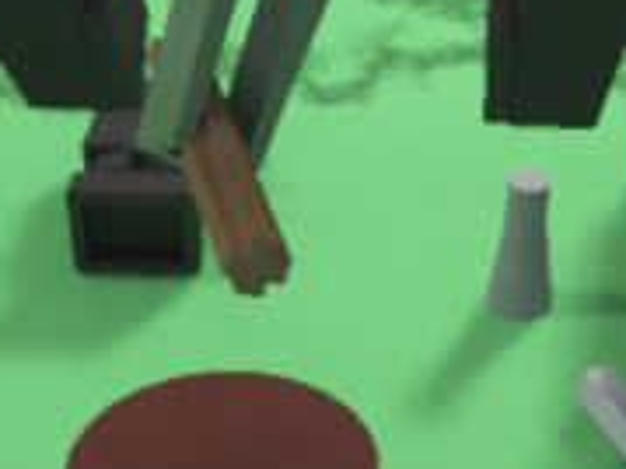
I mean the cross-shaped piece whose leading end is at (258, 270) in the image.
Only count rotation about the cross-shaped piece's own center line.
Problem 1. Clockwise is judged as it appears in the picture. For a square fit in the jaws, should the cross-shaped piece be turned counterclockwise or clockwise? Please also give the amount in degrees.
16 degrees clockwise
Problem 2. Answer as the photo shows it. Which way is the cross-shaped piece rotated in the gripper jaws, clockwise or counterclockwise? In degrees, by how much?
16 degrees counterclockwise
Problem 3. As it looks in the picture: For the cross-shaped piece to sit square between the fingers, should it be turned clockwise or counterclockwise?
clockwise
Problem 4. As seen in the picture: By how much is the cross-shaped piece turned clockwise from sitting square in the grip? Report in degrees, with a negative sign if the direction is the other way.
-16
